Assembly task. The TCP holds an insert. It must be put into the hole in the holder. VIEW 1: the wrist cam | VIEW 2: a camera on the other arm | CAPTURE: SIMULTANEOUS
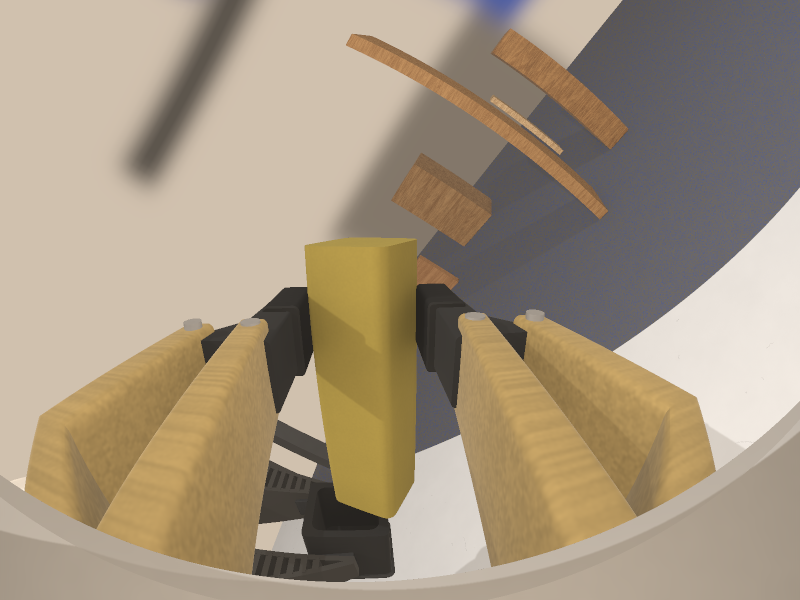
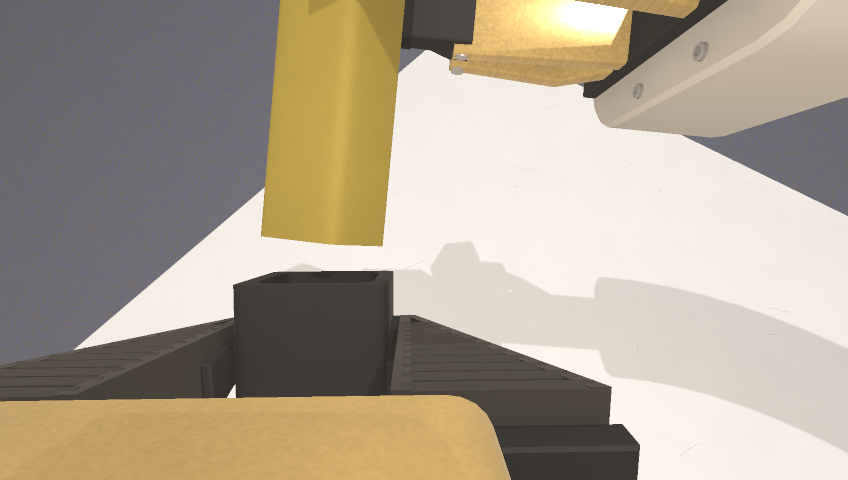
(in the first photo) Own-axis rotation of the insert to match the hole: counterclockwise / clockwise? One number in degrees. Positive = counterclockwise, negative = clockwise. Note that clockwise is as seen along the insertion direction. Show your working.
Across its tip, its midline runs from (348, 479) to (405, 497)
Matched to the hole, that would run from (344, 489) to (407, 486)
So it's rolled about 28° clockwise
Final answer: 28

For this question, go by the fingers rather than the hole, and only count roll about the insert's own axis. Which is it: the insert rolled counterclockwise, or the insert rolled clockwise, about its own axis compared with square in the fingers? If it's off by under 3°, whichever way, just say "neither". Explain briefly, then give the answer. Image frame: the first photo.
Across its tip, its midline runs from (348, 479) to (405, 497)
Square in the fingers, that would run from (344, 489) to (407, 486)
So it's rolled about 28° clockwise
Final answer: Clockwise

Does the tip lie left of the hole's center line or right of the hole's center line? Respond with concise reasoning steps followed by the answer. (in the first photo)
Tip at (376, 488), hole at (346, 507)
Gap along the axis ≈ 9.5 mm
Pushed straight in, it lands at (377, 503)
Its miss has a component of 31.5 px right
Scale that way ≈ 2.19 px/mm
Offset = 31.5 / 2.19 = 14.4 mm
Final answer: Right

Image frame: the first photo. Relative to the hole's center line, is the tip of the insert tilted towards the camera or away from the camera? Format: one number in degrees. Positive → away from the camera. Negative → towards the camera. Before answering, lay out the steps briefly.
Tip at (376, 488)
50 mm back along its center line: (369, 397)
If it were straight, that would be at (369, 391)
The difference has a component of 5.9 px towards the camera
At about 1.17 px/mm, that's 5.9 / 1.17 = 5.0 mm
Its tail end leans asin(5.0 / 50) = 6° that way, so its tip points away from the camera
Final answer: 6

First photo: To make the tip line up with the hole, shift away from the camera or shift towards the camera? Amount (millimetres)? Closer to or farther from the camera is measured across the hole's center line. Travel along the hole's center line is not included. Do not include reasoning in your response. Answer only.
1.2 mm towards
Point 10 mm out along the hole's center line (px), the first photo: (343, 492)
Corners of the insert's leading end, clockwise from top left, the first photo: (362, 461), (416, 477), (392, 520), (332, 499)
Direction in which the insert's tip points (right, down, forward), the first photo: [0.02, 0.97, 0.25]
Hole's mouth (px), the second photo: (323, 277)
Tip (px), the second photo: (323, 241)
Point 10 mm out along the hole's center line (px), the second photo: (323, 240)
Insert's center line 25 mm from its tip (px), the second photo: (331, 158)
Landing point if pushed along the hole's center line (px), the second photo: (324, 272)
